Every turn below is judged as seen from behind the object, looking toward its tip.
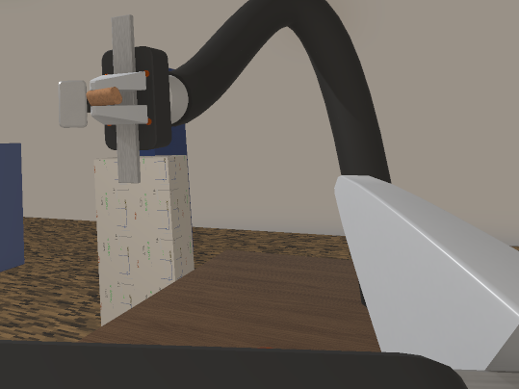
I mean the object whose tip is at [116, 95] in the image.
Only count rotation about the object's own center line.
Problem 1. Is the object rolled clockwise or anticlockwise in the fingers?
clockwise
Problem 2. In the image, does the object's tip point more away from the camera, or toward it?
toward
